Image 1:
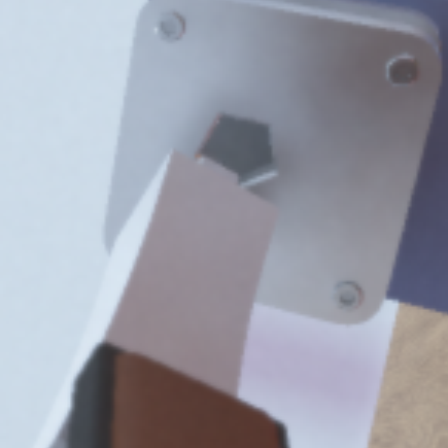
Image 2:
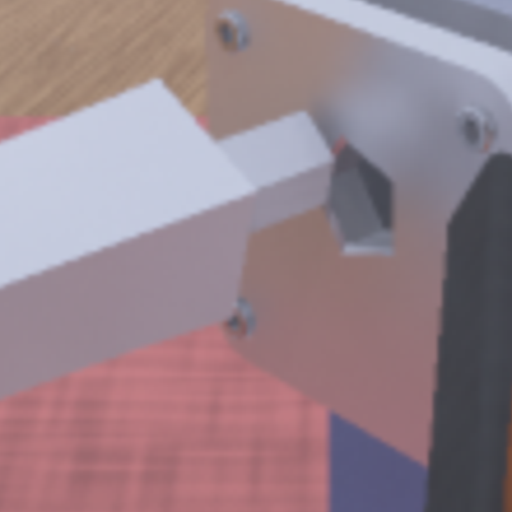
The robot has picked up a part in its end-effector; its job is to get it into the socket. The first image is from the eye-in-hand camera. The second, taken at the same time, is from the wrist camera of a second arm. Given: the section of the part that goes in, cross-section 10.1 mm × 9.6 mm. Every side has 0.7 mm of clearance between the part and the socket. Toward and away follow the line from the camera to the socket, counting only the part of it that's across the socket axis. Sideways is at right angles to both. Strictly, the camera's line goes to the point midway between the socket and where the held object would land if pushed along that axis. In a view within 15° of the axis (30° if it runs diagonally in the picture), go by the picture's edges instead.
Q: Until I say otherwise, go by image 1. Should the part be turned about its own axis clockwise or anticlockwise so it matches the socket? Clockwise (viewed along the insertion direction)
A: Anticlockwise

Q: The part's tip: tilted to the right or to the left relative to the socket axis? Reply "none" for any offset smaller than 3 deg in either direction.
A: Left

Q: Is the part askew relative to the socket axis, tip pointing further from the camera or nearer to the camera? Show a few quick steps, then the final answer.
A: If it were straight, the part would be seen about 21° from end-on
It's seen about 26° from end-on
Its back end leans 26 - 21 = 5° further from the camera, so its tip points nearer to the camera
=> Nearer

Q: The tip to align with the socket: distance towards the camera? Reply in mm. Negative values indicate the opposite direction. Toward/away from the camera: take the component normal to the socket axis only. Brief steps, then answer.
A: Image 1: tip at (208, 185), socket at (238, 151)
Image 2: tip at (308, 155), socket at (355, 201)
Let g be the gap along the axis, d the offset away from image 1's camera, and s the offset to the right in image 1
s ≈ -1.6 mm
In image 1 it looks 6.8 mm out along the axis: 0.33 g + 0.95 d + 0.01 s = 6.8
In image 2 it looks 2.9 mm out along the axis: 0.79 g + 0.4 d + 0.47 s = 2.9
Solving: g = 1.2 mm, d = 6.8 mm
=> 6.8
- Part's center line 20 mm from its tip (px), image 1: (189, 244)
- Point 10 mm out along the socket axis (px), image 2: (282, 230)
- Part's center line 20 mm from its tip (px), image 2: (146, 216)
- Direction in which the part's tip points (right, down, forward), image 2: [0.81, -0.23, 0.54]
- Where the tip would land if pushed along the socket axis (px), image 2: (315, 152)
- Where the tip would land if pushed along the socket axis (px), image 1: (209, 183)
